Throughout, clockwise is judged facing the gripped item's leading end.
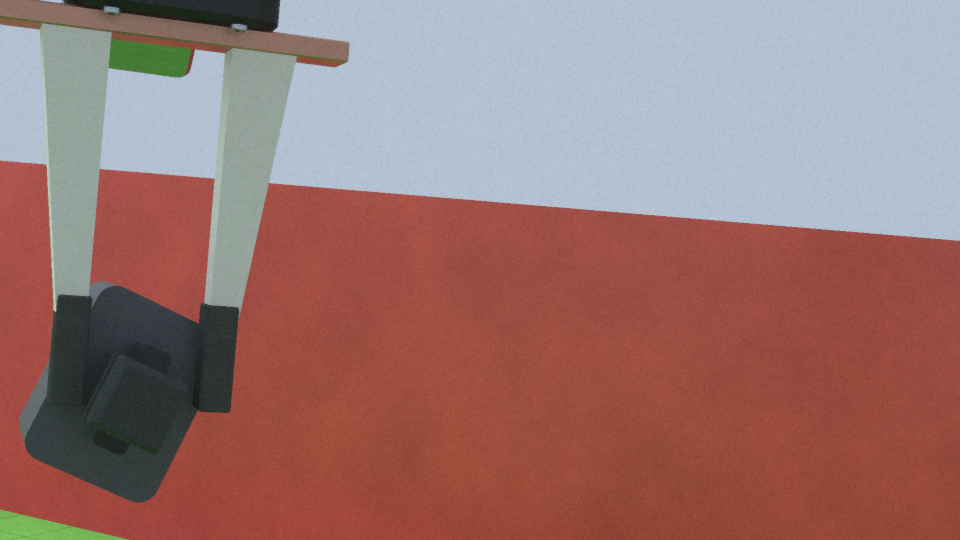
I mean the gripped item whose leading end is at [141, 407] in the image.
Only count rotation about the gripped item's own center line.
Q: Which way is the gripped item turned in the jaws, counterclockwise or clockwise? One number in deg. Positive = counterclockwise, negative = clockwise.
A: -22

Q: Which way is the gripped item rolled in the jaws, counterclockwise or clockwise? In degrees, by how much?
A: Clockwise, 22 deg
